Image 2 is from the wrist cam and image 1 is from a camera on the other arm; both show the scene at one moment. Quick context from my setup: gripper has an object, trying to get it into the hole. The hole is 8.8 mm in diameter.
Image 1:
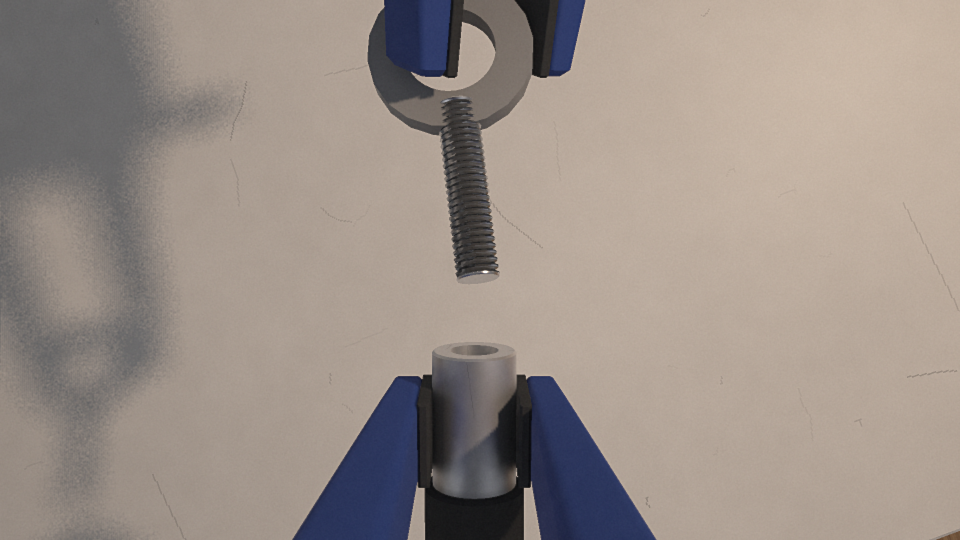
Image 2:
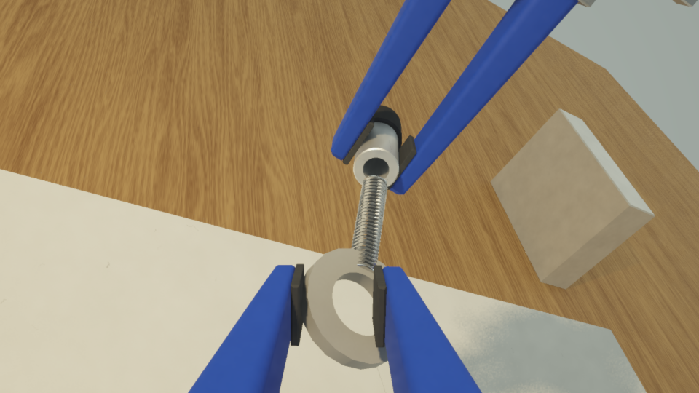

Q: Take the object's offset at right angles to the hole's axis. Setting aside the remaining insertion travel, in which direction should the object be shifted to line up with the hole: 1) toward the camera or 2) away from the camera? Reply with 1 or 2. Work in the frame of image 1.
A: 2
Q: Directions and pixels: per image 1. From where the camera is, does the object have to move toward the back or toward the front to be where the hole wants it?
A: back
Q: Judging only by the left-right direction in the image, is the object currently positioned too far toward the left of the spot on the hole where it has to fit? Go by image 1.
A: No
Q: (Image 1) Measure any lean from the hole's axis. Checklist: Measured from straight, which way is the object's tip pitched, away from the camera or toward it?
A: The tip is pitched 20.2° toward the camera.
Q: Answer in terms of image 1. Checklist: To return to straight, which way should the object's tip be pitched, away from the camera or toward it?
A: The tip should be pitched 20.2° away from the camera.
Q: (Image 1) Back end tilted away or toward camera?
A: away
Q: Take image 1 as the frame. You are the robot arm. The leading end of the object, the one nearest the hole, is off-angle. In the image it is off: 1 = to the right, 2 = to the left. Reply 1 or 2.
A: 1
